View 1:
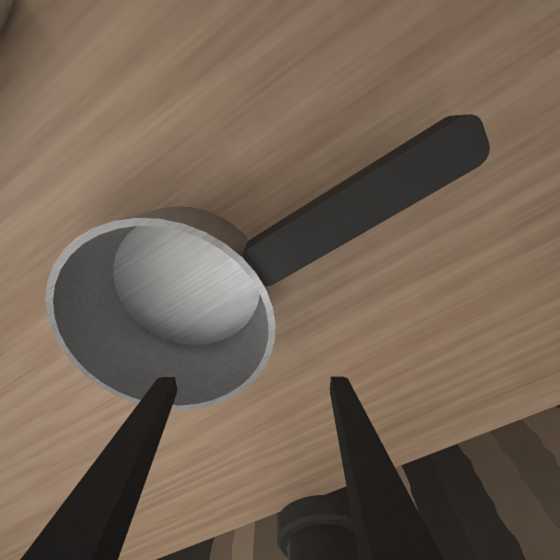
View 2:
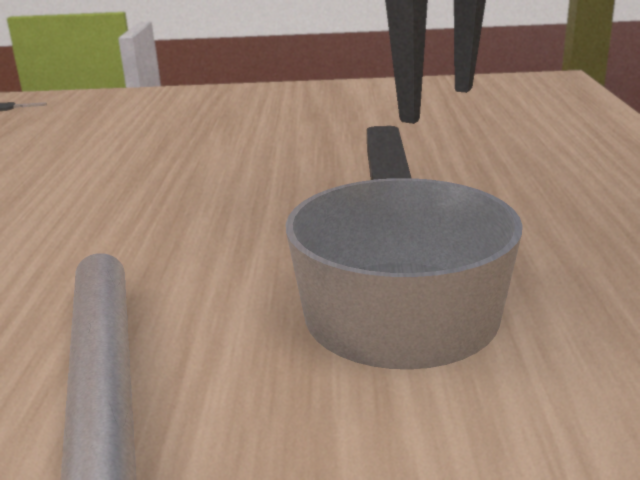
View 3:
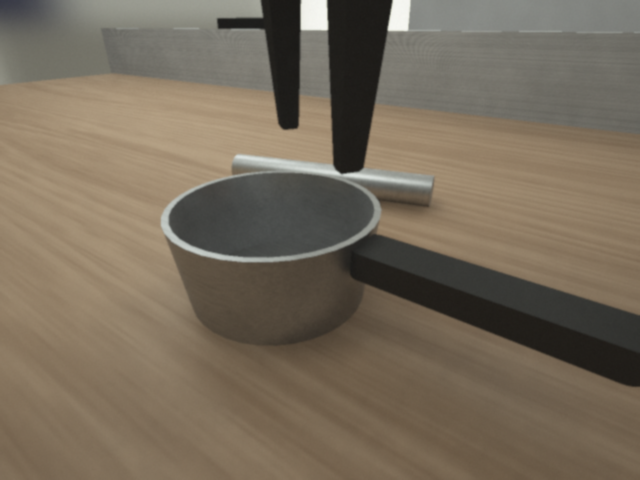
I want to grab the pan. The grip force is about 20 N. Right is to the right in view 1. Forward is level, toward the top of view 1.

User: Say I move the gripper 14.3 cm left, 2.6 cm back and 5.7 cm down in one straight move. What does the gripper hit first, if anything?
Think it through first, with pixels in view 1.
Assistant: Path of the gripper's tip: [253, 383] to [11, 346]
Height above the table: 9.6 cm to 4.0 cm
After 13.8 cm, a finger hits the pan at [84, 357].
Answer: The pan

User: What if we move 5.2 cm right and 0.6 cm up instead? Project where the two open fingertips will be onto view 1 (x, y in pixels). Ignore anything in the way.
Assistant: [315, 396] and [476, 395]

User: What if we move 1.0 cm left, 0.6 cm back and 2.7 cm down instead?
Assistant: [173, 351] and [299, 351]

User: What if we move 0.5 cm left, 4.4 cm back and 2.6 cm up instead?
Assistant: [159, 526] and [318, 526]

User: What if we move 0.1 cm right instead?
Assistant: [178, 383] and [332, 382]
